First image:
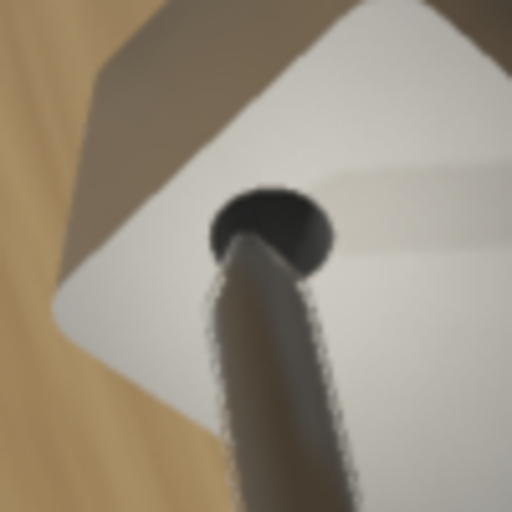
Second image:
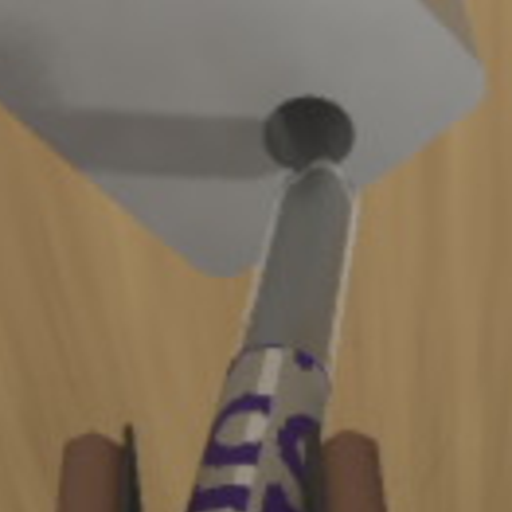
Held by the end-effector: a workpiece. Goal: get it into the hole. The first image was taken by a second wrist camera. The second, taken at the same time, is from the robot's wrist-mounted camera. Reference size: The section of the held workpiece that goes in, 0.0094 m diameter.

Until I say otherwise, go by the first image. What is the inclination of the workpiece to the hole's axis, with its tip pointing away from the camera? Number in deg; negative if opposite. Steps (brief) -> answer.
Tip at (246, 242)
30 mm back along its center line: (298, 506)
If it were straight, that would be at (248, 490)
The difference has a component of 20.0 px away from the camera
At about 9.51 px/mm, that's 20.0 / 9.51 = 2.1 mm
Its rear end leans asin(2.1 / 30) = 4° that way, so its tip points towards the camera
So: -4
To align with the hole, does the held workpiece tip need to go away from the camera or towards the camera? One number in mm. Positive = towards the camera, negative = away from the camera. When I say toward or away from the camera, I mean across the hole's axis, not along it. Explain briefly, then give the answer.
The first image: tip at (246, 242), hole at (271, 238)
The second image: tip at (325, 165), hole at (308, 135)
Let g be the gap along the axis, d the offset away from the first image's camera, and s the offset to the right in the first image
s ≈ -2.2 mm
In the first image it looks 0.2 mm out along the axis: 0.59 g + 0.81 d + 0.01 s = 0.2
In the second image it looks 3.7 mm out along the axis: 0.55 g - 0.83 d - 0.06 s = 3.7
Solving: g = 3.3 mm, d = -2.1 mm
So: -2.1
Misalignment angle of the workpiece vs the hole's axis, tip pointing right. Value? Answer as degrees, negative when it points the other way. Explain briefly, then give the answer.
Tip at (246, 242)
30 mm back along its center line: (298, 506)
If it were straight, that would be at (248, 490)
The difference has a component of 49.5 px right
At about 14.0 px/mm, that's 49.5 / 14.0 = 3.5 mm
Its rear end leans asin(3.5 / 30) = 7° that way, so its tip points left
So: -7
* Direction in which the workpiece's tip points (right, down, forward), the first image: [-0.21, -0.56, 0.80]
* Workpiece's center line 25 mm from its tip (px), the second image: (299, 287)
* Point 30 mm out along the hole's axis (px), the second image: (306, 297)
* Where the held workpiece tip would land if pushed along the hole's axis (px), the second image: (325, 150)
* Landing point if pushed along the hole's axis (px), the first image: (246, 220)
